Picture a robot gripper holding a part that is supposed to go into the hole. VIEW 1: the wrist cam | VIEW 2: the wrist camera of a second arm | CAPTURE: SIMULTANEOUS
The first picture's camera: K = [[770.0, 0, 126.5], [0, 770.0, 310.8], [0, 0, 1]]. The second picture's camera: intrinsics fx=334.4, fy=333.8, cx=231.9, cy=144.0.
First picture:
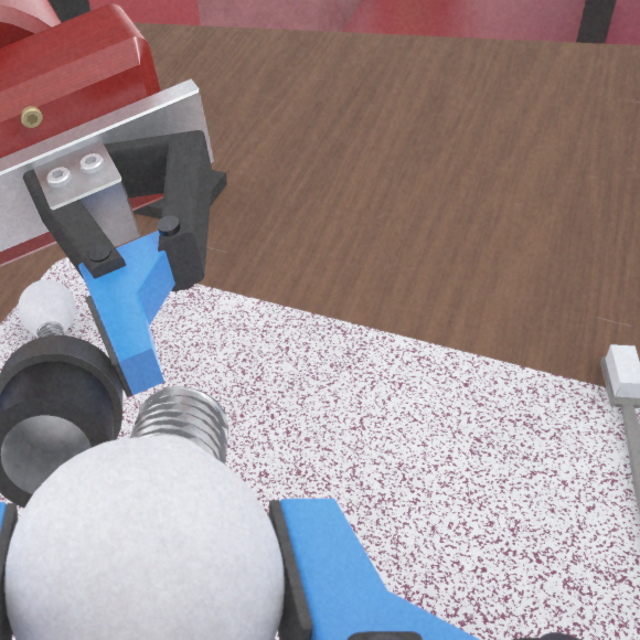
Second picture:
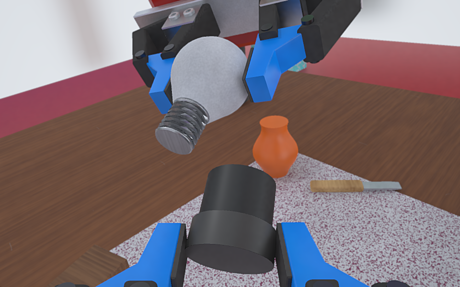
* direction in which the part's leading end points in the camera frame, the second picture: [-0.36, 0.76, -0.53]
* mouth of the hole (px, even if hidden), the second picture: (241, 182)
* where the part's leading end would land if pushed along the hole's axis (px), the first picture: (179, 395)
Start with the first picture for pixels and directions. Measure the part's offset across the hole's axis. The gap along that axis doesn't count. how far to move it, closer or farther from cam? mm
farther, 12.5 mm
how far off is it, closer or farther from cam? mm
closer, 12.5 mm
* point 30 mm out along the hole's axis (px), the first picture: (21, 577)
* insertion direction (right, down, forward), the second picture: [-0.16, 0.81, -0.57]
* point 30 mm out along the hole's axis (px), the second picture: (253, 110)
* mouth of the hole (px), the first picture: (46, 456)
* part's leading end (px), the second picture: (173, 142)
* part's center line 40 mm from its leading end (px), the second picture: (219, 64)
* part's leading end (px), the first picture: (183, 424)
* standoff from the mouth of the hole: 9.8 mm
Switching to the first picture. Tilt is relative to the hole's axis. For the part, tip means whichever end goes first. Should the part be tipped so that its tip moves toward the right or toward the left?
Its tip should move toward the left.
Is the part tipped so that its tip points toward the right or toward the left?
Its tip points toward the right.
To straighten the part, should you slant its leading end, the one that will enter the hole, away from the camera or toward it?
away
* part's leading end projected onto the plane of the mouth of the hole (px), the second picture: (164, 167)
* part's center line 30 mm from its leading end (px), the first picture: (146, 565)
